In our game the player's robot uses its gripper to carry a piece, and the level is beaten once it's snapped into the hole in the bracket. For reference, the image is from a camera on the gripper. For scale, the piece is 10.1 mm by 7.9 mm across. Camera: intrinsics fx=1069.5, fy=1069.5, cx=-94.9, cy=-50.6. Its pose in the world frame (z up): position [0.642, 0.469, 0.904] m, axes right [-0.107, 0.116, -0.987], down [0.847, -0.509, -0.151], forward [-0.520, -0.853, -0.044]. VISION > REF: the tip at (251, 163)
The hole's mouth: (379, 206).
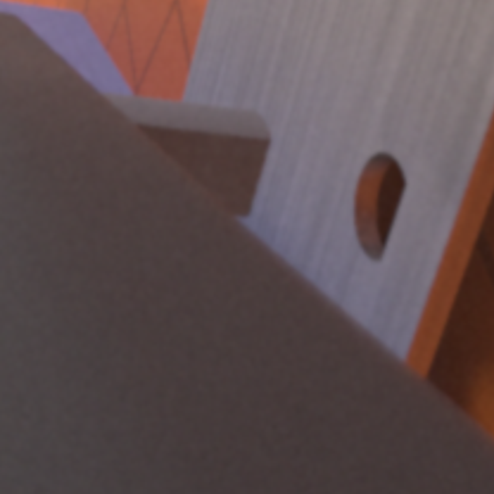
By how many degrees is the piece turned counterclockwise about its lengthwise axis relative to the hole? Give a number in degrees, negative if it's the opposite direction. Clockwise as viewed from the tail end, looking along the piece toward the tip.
-1
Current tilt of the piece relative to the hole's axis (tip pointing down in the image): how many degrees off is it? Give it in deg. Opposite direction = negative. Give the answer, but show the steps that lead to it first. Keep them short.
Tip at (251, 163)
10 mm back along its center line: (149, 151)
If it were straight, that would be at (148, 148)
The difference has a component of 2.9 px down in the image
At about 10.69 px/mm, that's 2.9 / 10.69 = 0.3 mm
Its tail end leans asin(0.3 / 10) = 2° that way, so its tip points up in the image
=> -2
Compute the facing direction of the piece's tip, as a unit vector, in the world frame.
[-0.04, -0.02, -1.00]
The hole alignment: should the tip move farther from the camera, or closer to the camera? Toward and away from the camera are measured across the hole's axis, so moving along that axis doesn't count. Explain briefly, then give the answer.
Tip at (251, 163), hole at (379, 206)
Gap along the axis ≈ 13.5 mm
Pushed straight in, it lands at (388, 183)
Its miss has a component of 7.4 px closer to the camera
Scale that way ≈ 5.34 px/mm
Offset = 7.4 / 5.34 = 1.4 mm
=> Farther
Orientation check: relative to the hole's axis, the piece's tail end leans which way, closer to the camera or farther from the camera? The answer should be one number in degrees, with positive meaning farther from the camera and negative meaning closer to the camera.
-2
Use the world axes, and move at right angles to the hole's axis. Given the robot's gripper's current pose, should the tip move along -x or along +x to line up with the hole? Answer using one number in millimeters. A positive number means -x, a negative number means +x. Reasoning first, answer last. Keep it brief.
Move down in the image ≈ 2.3 mm, along [0.93, -0.38, 0.00]
Move farther from the camera ≈ 1.4 mm, along [-0.38, -0.93, 0.00]
x: 2.3 × 0.93 + 1.4 × -0.38 = 1.6 mm
=> -1.6
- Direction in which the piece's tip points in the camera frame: [0.99, 0.13, 0.08]
